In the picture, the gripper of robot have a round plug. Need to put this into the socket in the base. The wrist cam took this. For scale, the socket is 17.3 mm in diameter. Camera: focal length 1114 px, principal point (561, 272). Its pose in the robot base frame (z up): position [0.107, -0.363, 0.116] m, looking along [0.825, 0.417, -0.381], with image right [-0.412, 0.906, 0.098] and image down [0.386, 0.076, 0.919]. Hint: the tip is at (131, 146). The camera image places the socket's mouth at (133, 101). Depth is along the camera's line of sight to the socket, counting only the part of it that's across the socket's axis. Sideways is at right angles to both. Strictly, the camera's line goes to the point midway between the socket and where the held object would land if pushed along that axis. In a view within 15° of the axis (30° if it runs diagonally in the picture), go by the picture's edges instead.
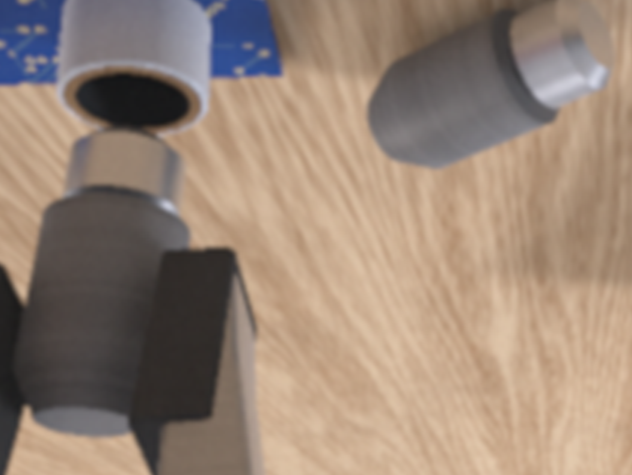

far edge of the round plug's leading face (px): (130, 165)
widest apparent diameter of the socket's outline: 117 px
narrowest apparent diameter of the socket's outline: 57 px
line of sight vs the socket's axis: 59°
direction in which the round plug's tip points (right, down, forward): [-0.02, -0.91, 0.42]
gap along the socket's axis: 8.1 mm
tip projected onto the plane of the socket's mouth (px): (133, 101)
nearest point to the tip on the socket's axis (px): (131, 146)
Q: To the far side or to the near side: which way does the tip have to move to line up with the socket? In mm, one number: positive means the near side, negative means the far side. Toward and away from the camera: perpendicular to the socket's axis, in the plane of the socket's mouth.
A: 0.0
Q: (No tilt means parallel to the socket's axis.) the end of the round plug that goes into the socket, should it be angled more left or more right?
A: left
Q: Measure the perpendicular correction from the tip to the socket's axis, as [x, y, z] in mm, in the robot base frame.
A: [0.0, 0.0, 0.0]
